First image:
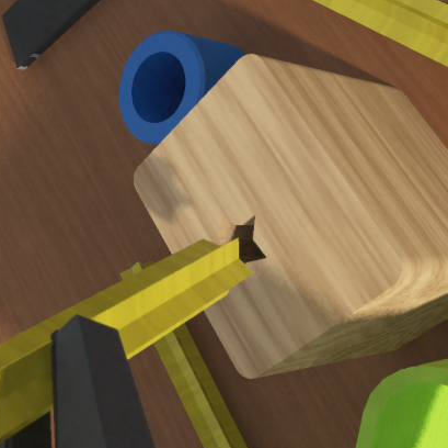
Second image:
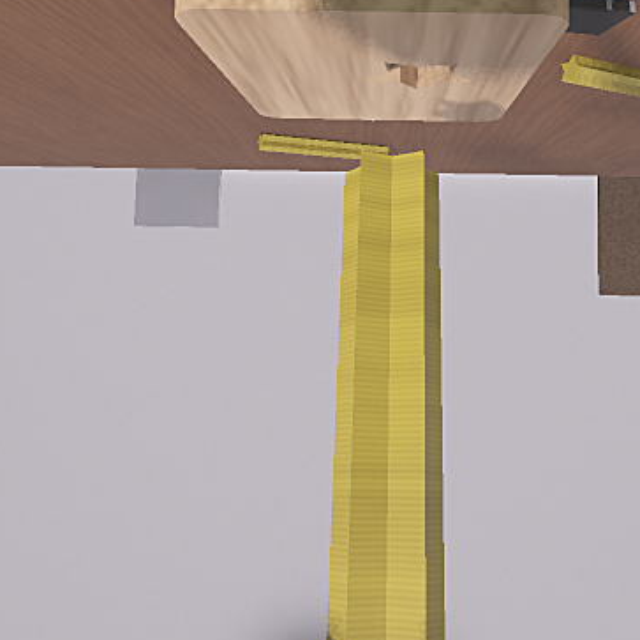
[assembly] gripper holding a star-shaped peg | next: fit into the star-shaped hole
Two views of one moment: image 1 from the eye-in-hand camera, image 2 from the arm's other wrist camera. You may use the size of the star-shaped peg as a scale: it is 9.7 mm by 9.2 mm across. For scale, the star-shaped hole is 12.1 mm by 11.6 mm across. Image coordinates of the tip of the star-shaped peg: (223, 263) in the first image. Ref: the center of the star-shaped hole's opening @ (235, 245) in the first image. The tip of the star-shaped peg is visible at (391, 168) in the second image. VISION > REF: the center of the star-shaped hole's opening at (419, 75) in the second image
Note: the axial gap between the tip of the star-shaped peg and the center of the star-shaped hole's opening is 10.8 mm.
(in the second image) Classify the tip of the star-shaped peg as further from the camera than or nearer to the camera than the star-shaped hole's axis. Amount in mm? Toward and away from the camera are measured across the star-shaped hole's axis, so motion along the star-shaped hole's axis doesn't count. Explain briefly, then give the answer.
The second image: tip at (391, 168), star-shaped hole at (419, 75)
The first image: tip at (223, 263), star-shaped hole at (235, 245)
Let g be the gap along the axis, d the offset away from the second image's camera, and s the offset to the right in the second image
s ≈ -2.7 mm
In the second image it looks 9.2 mm out along the axis: 0.97 g + 0.25 d = 9.2
In the first image it looks 2.7 mm across the axis (down is positive): -0.81 d + 0.58 s = 2.7
Solving: g = 10.8 mm, d = -5.3 mm
Answer: nearer, 5.3 mm
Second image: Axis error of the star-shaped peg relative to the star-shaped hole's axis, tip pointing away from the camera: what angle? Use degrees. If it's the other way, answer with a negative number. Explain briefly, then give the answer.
If it were straight, the star-shaped peg would be seen about 83° from end-on
It's seen about 66° from end-on
Its back end leans 83 - 66 = 17° nearer to the camera, so its tip points further from the camera
Answer: +17
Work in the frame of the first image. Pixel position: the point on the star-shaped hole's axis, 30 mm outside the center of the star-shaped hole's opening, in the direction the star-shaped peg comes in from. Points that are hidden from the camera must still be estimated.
(114, 248)
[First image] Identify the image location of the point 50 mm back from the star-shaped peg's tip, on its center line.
(26, 379)
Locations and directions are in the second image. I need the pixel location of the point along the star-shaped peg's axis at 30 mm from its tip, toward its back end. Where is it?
(387, 489)
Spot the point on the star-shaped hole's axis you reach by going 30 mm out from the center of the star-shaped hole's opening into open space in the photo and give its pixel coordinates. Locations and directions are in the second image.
(414, 356)
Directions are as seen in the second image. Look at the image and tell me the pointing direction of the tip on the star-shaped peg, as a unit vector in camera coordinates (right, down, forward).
[0.02, -0.93, 0.37]
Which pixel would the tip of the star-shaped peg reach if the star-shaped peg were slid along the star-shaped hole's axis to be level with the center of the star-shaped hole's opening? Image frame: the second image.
(393, 62)
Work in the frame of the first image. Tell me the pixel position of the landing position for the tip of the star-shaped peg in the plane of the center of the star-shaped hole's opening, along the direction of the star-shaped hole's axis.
(262, 261)
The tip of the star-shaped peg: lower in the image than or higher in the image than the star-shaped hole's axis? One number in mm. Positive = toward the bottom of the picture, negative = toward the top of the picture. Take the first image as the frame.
+2.8
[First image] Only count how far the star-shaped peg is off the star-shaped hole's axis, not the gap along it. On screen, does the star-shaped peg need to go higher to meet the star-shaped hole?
Yes
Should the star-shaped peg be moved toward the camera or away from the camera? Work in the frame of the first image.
away from the camera
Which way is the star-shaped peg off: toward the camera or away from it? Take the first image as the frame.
Toward the camera, 5.2 mm.
